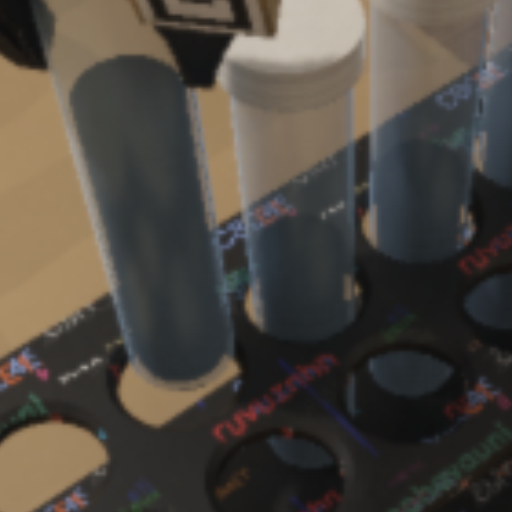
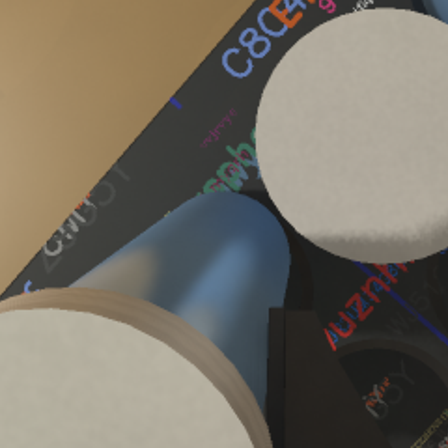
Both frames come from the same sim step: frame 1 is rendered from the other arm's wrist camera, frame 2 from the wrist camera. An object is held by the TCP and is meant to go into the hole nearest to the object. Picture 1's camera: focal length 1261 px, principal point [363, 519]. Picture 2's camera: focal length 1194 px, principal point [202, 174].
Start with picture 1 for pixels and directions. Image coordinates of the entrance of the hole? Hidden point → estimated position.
[177, 372]

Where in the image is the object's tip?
[182, 350]

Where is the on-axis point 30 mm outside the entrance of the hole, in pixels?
[158, 280]

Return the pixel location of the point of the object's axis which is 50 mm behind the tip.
[148, 189]

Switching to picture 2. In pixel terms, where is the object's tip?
[222, 258]

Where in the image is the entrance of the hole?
[223, 290]

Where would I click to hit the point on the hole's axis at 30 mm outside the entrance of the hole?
[206, 317]

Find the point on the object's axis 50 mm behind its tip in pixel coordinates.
[191, 307]

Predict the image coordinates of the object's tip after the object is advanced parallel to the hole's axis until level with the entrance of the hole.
[222, 257]

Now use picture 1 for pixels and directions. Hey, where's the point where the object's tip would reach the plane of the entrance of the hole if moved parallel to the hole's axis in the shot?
[182, 351]

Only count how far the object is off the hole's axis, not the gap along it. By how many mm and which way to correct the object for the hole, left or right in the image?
2 mm left

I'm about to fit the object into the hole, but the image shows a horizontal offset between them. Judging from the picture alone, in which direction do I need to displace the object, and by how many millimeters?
Left, 2 mm.

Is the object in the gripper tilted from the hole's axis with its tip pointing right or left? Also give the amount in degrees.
Right, 1 deg

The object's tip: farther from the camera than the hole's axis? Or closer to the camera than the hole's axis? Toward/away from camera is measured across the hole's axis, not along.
Farther

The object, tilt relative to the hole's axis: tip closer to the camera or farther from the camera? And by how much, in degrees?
Farther, 1 deg

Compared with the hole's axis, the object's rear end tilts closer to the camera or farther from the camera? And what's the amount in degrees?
Closer, 1 deg

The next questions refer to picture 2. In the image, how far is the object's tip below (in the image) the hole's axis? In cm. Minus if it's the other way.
-0.6

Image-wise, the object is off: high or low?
High

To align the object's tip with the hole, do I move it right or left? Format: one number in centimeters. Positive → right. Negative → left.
0.0
